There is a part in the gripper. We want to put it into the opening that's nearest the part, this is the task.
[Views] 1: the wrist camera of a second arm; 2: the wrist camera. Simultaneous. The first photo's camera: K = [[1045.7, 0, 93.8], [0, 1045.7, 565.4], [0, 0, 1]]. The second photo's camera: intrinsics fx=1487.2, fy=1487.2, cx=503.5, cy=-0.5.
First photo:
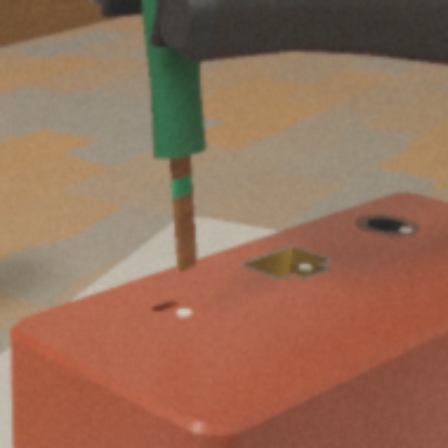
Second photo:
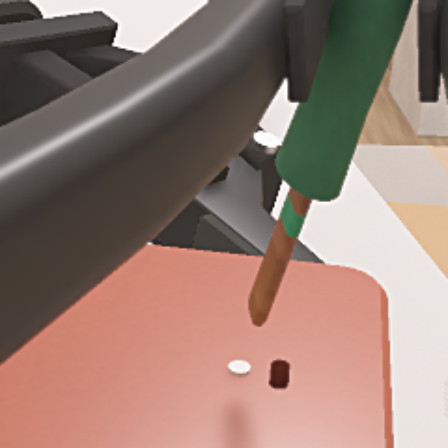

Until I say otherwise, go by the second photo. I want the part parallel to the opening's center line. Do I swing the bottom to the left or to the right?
right
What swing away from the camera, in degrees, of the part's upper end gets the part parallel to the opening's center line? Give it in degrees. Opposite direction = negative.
-1
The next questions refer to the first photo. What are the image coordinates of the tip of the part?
(187, 267)
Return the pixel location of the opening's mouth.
(165, 306)
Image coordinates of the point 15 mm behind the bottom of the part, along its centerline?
(179, 150)
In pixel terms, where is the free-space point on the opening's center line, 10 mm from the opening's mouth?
(170, 235)
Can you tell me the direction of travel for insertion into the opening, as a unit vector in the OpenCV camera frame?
[-0.03, 0.80, 0.60]
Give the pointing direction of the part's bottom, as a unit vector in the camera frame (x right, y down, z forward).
[0.11, 0.87, 0.48]
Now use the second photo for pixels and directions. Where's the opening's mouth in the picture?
(279, 374)
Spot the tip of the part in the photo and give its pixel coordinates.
(255, 315)
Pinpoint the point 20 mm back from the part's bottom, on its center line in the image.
(328, 121)
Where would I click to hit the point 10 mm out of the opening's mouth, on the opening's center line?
(294, 279)
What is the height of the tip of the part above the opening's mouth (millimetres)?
6
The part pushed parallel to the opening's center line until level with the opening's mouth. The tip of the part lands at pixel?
(246, 375)
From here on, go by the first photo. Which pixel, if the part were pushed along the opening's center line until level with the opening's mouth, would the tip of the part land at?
(183, 311)
